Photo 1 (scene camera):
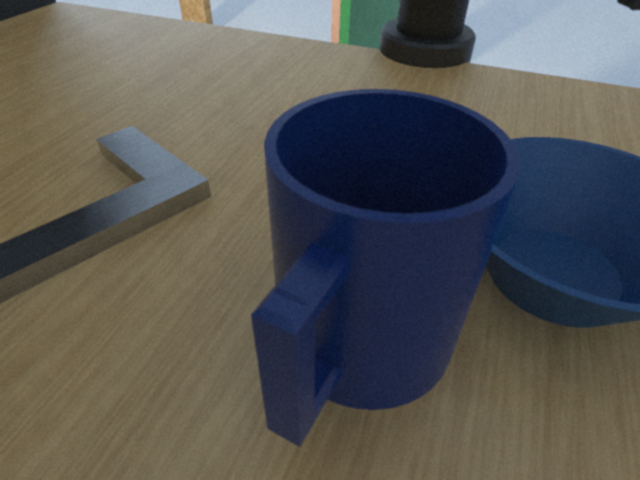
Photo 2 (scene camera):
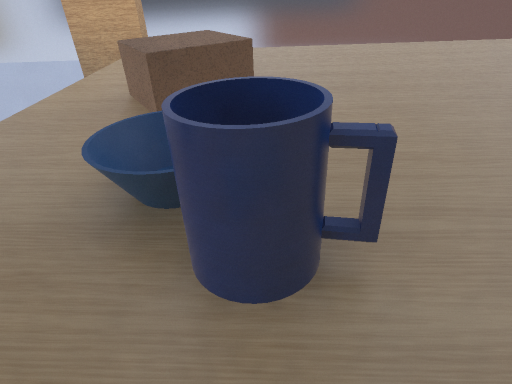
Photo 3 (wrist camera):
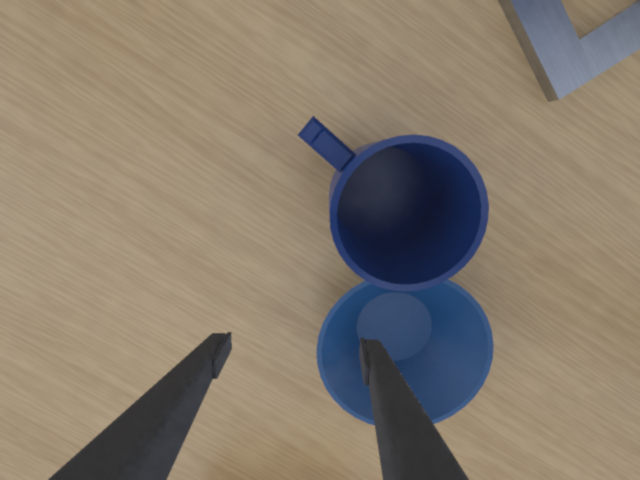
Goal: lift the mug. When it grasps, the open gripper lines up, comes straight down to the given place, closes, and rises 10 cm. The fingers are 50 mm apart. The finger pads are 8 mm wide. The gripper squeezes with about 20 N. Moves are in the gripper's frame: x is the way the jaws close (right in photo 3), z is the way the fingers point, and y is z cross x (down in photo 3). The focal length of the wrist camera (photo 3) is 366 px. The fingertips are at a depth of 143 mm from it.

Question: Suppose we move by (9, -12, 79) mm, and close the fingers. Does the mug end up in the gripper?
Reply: No.

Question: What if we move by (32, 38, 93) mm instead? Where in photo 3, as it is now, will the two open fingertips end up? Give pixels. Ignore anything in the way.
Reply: (317, 325) and (393, 328)

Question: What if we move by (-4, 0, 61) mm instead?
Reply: (252, 285) and (343, 289)
